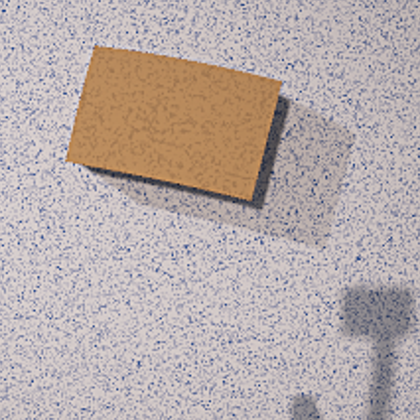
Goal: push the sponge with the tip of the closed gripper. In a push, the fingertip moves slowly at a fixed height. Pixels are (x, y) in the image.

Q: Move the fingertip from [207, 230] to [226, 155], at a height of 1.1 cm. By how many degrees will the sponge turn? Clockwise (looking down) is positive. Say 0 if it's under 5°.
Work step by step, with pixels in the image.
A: In the image, it goes mostly up.
The center of mass is at [174, 122].
The push's line passes right of the center of mass.
Pushing up, right of the center of mass, turns it counterclockwise.
Answer: -21
